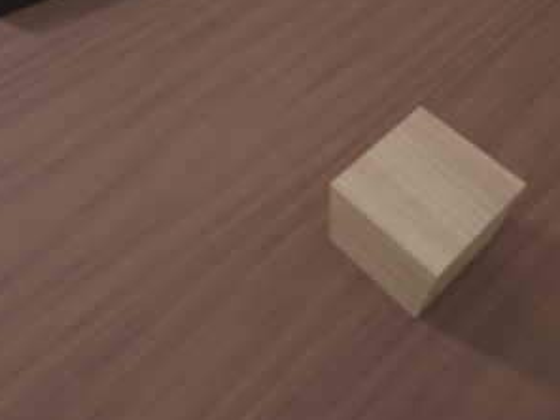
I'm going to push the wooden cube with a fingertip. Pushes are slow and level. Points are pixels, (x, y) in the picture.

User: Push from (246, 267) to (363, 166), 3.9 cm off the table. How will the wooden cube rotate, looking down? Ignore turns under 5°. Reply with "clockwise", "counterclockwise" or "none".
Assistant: clockwise
